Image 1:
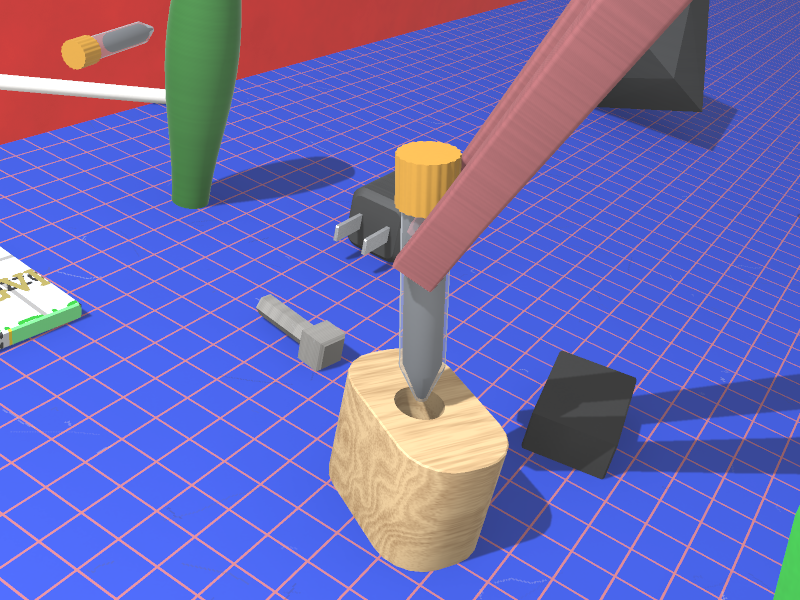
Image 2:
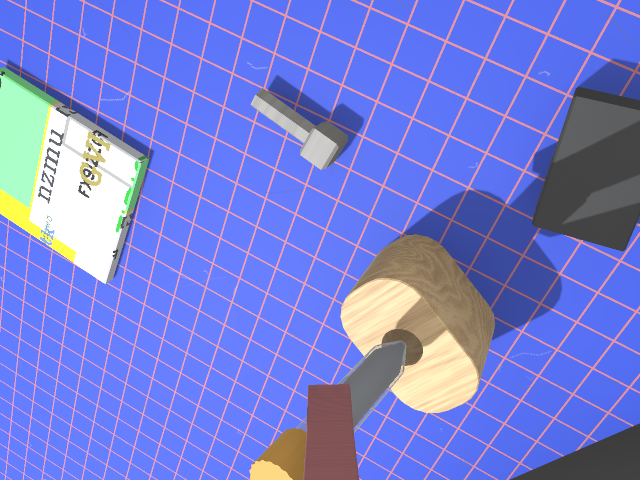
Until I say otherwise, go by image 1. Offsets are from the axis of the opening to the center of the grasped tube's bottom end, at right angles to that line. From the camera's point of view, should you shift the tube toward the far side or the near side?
The near side
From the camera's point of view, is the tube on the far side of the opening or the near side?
The far side
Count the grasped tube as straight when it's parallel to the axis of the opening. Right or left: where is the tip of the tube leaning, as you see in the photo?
right
